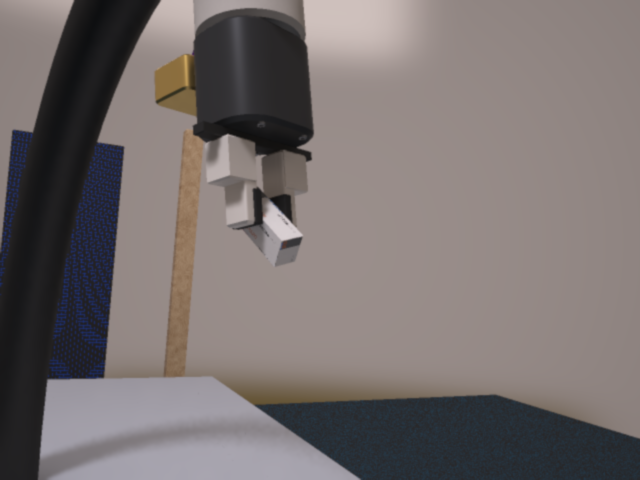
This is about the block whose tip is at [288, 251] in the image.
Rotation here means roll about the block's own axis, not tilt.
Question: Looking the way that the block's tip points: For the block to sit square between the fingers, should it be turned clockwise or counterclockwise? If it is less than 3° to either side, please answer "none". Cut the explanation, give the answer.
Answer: Counterclockwise

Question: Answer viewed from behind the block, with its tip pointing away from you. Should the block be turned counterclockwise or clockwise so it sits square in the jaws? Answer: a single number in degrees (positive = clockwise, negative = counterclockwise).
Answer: -19.8

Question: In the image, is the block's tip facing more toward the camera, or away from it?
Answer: Toward

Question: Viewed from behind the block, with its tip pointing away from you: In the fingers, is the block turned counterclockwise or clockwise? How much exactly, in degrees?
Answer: 19.8° clockwise
